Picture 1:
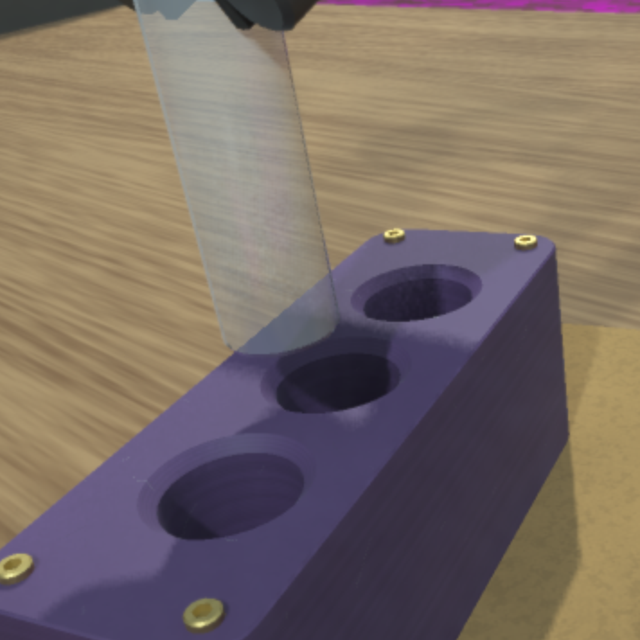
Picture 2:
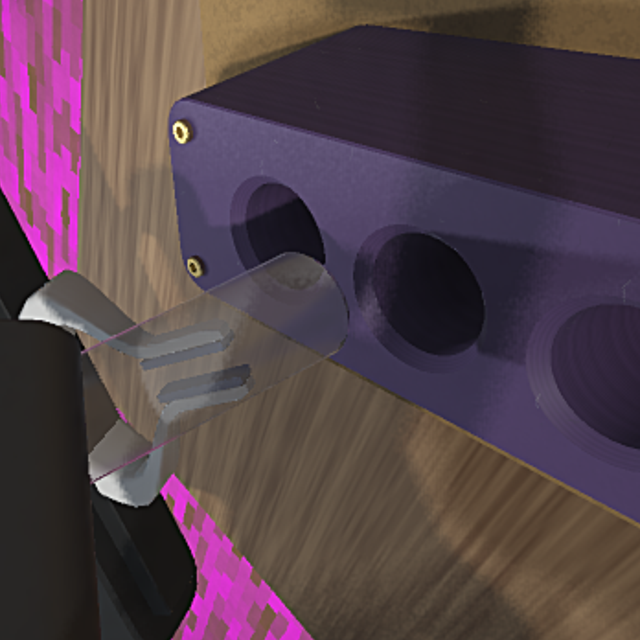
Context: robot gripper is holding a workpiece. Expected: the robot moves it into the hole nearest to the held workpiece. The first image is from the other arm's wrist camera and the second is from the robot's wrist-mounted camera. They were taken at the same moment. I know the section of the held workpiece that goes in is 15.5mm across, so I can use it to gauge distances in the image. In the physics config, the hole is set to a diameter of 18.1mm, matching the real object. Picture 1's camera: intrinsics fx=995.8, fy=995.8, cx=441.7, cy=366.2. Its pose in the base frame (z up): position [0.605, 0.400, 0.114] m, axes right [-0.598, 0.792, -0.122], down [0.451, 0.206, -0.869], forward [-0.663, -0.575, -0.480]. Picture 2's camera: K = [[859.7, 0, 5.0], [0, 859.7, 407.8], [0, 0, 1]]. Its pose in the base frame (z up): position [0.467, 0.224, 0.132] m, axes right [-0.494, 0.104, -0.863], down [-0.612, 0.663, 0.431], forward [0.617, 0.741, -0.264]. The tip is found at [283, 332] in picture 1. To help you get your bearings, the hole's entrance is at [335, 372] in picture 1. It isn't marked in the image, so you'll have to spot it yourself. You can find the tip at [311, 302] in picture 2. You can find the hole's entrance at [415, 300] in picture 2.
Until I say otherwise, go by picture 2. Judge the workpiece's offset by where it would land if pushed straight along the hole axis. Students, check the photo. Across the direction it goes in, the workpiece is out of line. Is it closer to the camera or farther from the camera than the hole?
Farther
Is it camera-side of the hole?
No.
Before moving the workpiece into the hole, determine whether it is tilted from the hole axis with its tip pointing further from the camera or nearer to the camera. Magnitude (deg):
0°
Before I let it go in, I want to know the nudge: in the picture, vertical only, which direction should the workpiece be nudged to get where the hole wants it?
Down
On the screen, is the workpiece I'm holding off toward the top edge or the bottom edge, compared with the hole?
top
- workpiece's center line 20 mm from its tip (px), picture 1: [249, 187]
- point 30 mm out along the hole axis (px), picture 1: [295, 169]
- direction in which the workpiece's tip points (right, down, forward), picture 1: [0.13, 0.87, 0.48]
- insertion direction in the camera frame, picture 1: [0.12, 0.87, 0.48]
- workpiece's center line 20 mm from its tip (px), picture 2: [194, 361]
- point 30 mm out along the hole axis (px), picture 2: [239, 395]
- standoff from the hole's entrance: 10.6 mm
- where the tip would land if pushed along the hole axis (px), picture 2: [368, 272]
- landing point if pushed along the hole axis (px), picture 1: [298, 400]
